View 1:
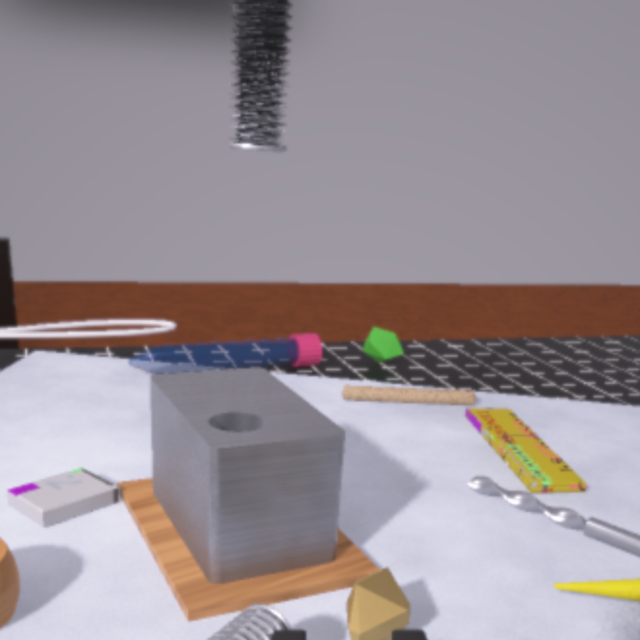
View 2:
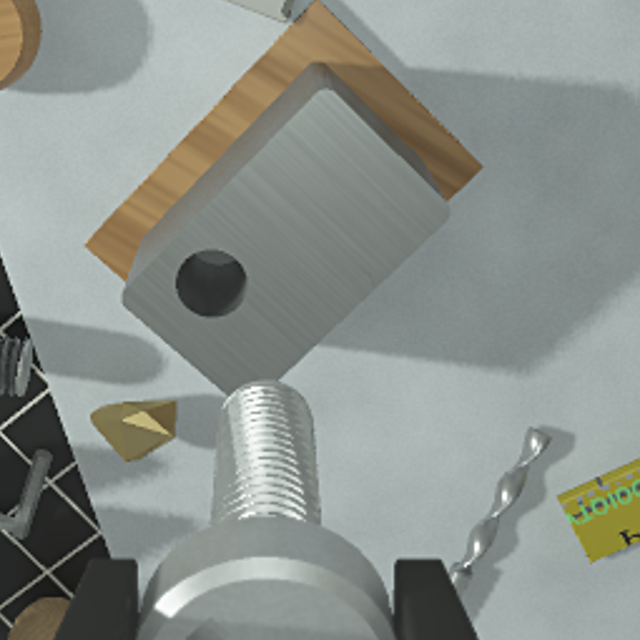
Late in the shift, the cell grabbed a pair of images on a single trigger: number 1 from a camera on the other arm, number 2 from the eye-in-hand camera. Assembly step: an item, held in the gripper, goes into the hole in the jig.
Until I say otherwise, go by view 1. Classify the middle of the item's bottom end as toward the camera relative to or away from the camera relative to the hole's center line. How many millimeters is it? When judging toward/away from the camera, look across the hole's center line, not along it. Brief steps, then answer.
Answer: View 1: tip at (258, 149), hole at (236, 421)
View 2: tip at (266, 421), hole at (211, 284)
Let g be the gap along the axis, d the offset away from view 1's camera, and s the offset to the right in view 1
s ≈ 4.1 mm
In view 1 it looks 73.2 mm out along the axis: 0.94 g + 0.35 d = 73.2
In view 2 it looks 12.1 mm across the axis (right is positive): 0.83 d + 0.56 s = 12.1
Solving: g = 73.5 mm, d = 11.8 mm
Final answer: 11.8 mm away
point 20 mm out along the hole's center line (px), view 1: (238, 355)
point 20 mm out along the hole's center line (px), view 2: (207, 314)
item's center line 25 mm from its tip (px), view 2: (266, 495)
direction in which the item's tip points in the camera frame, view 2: [0.00, -0.36, 0.93]
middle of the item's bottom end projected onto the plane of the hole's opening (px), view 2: (266, 278)
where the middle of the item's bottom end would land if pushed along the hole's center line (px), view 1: (251, 408)

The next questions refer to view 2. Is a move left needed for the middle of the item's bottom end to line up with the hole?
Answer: yes

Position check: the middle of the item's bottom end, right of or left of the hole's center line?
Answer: right
